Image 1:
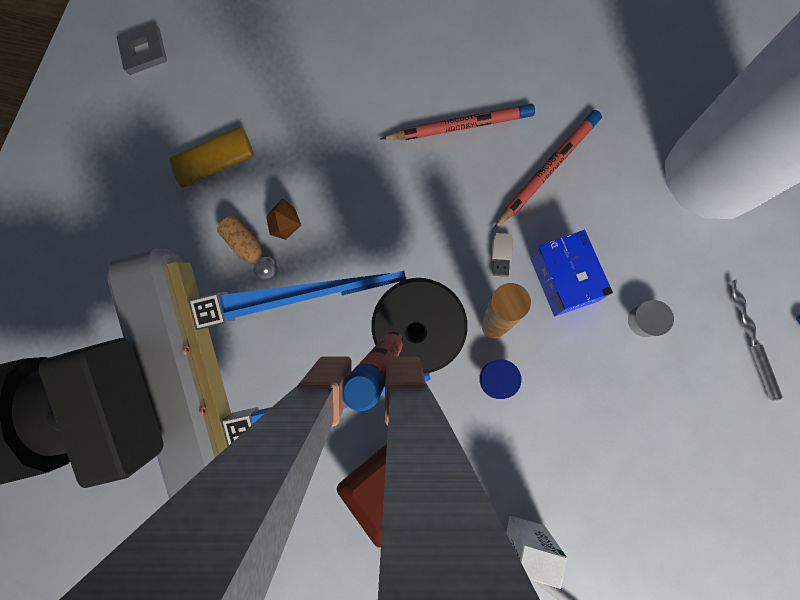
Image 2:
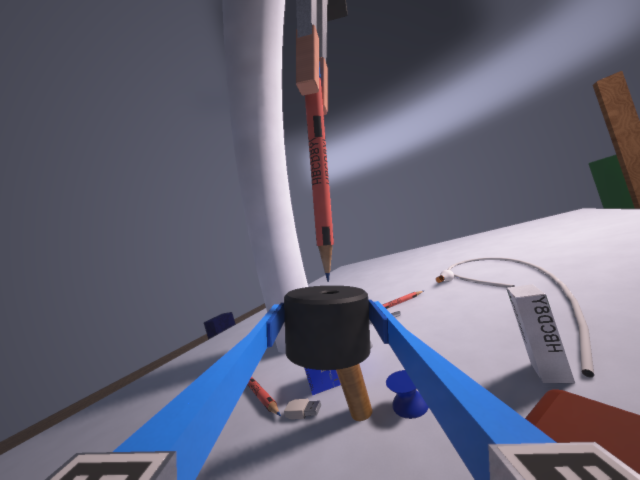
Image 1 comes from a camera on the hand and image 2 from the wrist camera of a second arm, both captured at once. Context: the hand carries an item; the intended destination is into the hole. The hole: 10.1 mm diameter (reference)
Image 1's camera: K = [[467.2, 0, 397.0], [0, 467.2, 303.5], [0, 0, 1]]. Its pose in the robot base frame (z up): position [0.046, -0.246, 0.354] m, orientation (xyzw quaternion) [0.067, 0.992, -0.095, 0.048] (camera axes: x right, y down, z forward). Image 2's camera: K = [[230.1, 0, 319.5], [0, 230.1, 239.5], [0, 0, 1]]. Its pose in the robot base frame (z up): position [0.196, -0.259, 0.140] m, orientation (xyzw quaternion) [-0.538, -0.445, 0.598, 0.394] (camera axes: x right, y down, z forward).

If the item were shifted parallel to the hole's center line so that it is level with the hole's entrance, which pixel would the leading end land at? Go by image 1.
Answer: [396, 335]
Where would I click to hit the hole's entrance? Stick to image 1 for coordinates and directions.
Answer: [415, 332]
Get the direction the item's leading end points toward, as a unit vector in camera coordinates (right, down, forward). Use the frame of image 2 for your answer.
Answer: [0.08, 1.00, -0.01]
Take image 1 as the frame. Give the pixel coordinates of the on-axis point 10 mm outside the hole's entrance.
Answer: [416, 334]
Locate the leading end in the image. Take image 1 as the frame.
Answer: [396, 337]
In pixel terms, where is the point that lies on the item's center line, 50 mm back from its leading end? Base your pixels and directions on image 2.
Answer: [321, 192]
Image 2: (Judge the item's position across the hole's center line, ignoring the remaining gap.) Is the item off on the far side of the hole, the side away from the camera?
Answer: No
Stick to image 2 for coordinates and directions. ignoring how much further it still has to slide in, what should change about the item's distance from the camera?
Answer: make it farther
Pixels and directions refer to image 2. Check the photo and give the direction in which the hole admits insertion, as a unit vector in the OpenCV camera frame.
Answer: [0.04, 1.00, -0.04]
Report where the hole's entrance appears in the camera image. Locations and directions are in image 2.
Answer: [329, 292]
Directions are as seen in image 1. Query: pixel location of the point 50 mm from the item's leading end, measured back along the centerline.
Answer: [387, 350]
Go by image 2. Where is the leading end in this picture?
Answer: [328, 281]
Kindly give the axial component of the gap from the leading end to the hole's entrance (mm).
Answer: 7.5 mm
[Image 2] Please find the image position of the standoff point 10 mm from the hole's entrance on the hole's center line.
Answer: [328, 275]
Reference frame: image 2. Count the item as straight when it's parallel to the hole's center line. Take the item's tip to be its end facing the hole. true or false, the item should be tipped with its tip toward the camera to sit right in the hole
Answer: true
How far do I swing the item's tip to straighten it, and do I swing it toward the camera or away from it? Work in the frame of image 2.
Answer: 2°, toward the camera
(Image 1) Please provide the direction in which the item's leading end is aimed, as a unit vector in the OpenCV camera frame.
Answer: [0.07, -0.03, 1.00]
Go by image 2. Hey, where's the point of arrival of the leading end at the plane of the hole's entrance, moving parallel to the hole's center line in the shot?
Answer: [328, 295]
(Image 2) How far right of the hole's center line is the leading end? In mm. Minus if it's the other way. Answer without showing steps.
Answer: -0.5
